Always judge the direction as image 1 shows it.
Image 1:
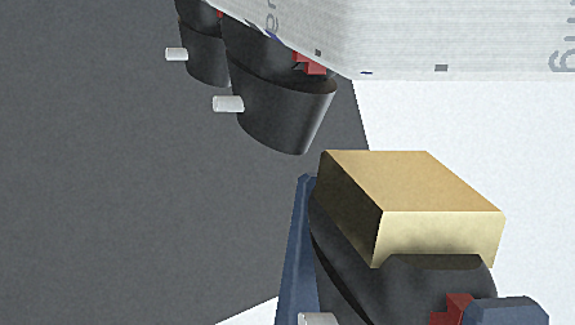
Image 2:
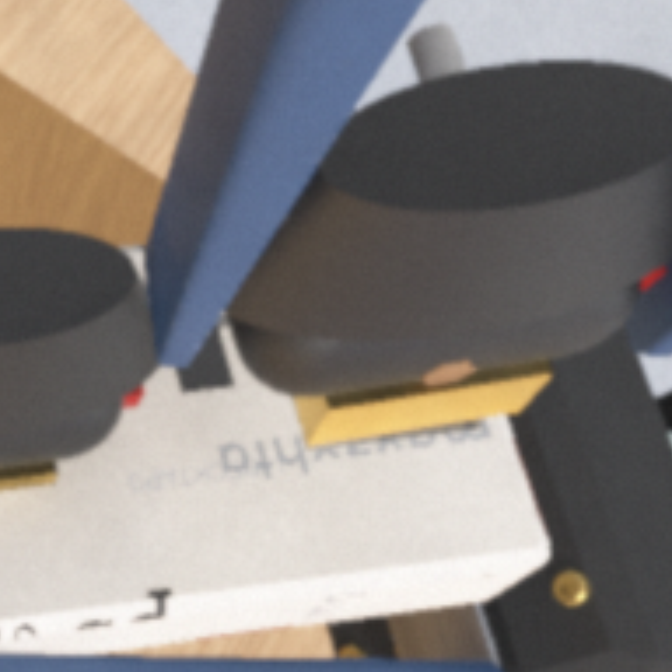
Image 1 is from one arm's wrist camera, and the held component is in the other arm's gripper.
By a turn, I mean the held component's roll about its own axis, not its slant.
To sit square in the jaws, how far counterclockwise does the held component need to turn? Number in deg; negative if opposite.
6

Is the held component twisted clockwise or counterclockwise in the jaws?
clockwise
